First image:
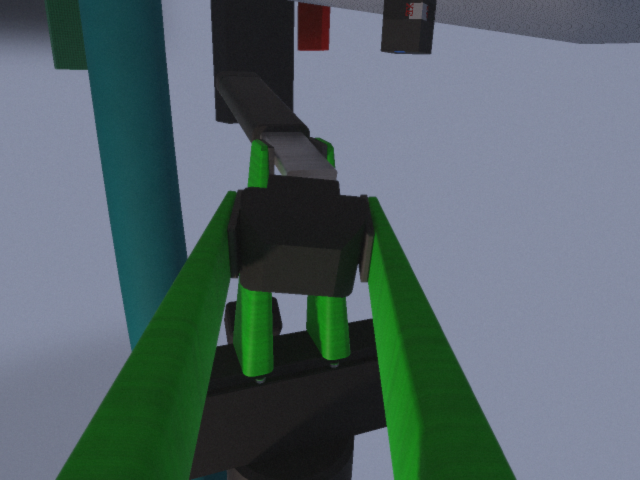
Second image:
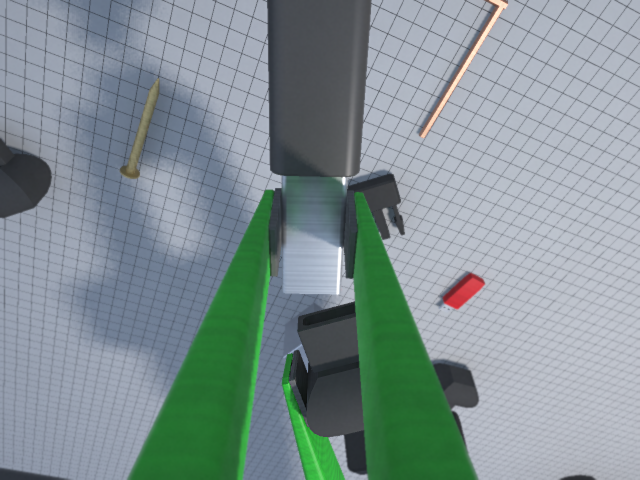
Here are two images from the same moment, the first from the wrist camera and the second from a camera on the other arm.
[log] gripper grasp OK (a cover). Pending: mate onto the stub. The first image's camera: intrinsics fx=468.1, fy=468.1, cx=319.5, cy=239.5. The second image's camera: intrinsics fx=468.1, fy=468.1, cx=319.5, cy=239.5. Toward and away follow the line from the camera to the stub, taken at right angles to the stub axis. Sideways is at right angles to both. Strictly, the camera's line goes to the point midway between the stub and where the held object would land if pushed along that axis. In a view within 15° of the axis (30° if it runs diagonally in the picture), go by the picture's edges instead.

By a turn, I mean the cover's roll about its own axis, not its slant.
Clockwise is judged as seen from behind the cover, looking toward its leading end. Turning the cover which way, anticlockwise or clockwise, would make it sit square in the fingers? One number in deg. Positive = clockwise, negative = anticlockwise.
-3
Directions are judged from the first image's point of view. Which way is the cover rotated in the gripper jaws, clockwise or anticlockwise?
clockwise
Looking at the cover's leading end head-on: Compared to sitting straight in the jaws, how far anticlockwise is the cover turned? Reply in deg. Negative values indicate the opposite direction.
3
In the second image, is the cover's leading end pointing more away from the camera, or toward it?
toward
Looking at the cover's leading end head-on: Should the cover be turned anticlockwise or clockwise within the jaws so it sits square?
clockwise
